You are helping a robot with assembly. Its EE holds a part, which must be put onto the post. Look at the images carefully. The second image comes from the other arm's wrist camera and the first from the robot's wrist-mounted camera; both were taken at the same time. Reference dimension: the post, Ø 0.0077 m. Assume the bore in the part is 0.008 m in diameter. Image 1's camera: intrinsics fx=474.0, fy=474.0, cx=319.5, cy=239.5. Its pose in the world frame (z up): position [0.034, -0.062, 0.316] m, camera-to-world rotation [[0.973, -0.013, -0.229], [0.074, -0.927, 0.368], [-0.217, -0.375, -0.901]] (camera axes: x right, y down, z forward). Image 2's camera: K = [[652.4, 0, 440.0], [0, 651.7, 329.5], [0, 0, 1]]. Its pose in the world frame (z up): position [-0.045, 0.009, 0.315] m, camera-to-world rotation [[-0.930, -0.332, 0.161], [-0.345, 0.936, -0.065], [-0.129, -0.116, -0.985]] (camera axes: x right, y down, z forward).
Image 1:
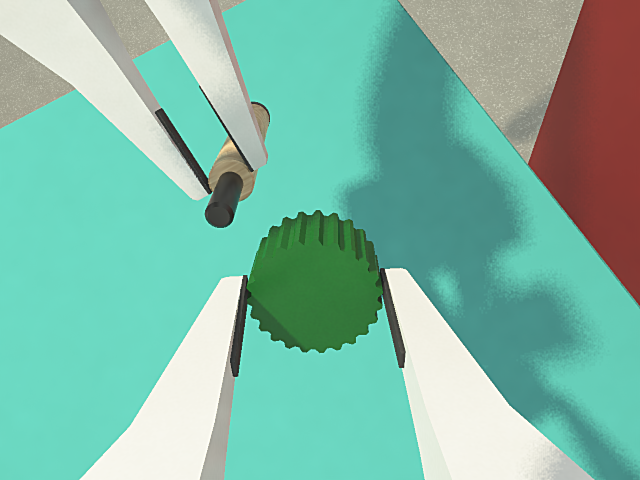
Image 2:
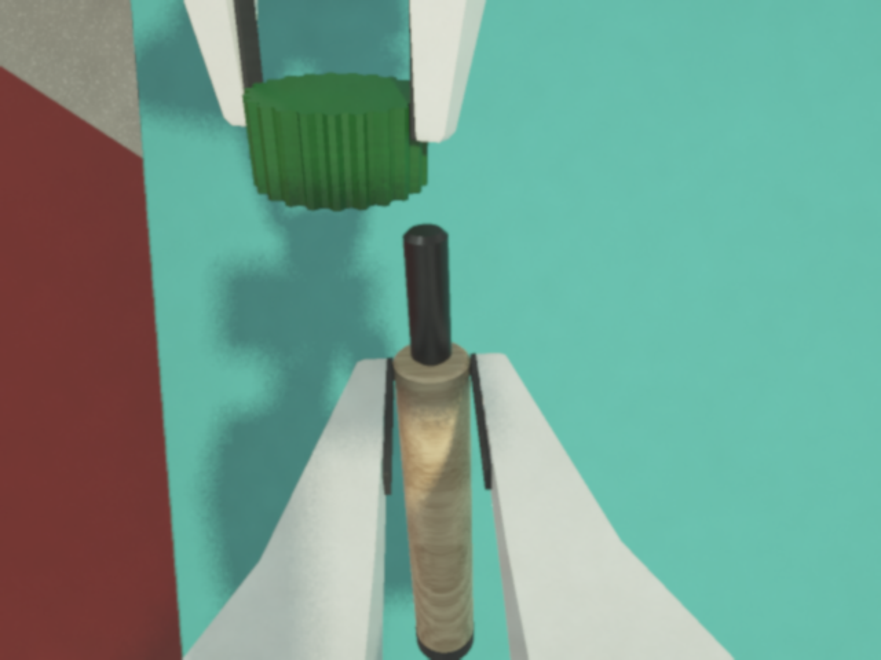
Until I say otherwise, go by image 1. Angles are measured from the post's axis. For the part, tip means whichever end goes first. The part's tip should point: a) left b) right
a
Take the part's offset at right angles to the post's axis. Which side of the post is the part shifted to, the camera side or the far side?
The far side, 10.5 mm.
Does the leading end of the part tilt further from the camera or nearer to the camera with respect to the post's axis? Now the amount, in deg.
0.9° nearer
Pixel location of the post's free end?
[218, 216]
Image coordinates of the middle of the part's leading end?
[316, 265]
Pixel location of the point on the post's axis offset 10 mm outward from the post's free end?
[212, 234]
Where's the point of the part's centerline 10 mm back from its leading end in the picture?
[315, 285]
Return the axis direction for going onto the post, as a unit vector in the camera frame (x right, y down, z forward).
[-0.04, -0.47, 0.88]
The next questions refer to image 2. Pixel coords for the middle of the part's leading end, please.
[342, 178]
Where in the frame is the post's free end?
[425, 230]
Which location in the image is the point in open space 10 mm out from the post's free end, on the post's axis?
[422, 170]
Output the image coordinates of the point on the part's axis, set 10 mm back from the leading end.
[339, 127]
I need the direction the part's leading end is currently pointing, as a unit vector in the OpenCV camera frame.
[-0.02, 0.84, 0.54]
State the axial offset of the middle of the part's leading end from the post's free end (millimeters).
1.2
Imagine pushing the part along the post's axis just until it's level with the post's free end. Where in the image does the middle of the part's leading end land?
[343, 184]
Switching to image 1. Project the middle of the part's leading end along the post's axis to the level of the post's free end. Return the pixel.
[316, 263]
